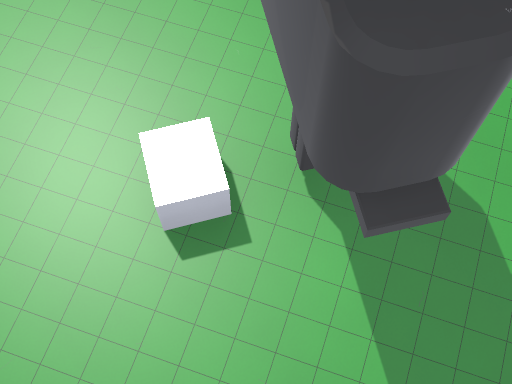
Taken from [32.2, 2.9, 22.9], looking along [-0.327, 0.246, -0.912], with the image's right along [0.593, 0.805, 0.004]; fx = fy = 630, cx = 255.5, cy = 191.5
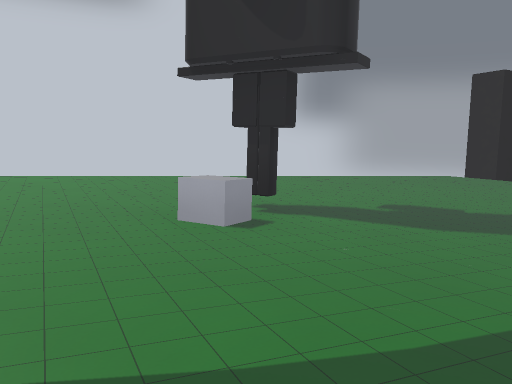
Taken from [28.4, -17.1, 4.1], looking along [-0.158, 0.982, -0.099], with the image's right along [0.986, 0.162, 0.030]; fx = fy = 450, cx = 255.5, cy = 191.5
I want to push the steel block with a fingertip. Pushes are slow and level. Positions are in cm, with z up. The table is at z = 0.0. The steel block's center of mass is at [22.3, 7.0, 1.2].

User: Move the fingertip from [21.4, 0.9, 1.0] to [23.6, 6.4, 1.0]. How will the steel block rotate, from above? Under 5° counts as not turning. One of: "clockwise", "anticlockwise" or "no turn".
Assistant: anticlockwise
